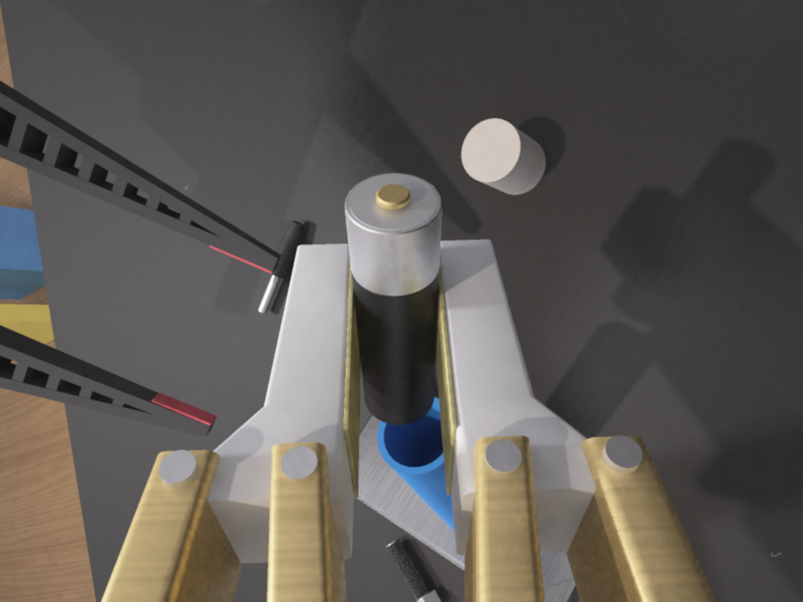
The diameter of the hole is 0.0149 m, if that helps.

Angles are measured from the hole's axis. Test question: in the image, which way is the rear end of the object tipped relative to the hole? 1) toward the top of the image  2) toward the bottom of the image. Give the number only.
1
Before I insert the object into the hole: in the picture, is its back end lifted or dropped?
Lifted
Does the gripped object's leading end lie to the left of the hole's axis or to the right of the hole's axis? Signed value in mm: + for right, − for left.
-1
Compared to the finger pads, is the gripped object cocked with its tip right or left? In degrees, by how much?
0°
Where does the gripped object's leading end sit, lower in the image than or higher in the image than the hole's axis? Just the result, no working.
Higher
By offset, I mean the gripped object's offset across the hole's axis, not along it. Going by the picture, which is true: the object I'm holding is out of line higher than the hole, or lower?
higher
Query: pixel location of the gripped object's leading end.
(399, 395)
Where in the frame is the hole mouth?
(416, 433)
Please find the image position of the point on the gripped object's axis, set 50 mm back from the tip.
(393, 200)
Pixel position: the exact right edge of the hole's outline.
(450, 429)
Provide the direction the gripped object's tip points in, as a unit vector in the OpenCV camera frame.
[0.02, 0.68, 0.73]
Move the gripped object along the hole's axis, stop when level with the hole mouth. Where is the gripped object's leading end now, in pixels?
(414, 416)
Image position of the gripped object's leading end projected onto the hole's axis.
(401, 413)
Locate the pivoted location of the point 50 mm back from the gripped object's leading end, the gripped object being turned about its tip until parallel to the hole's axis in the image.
(299, 257)
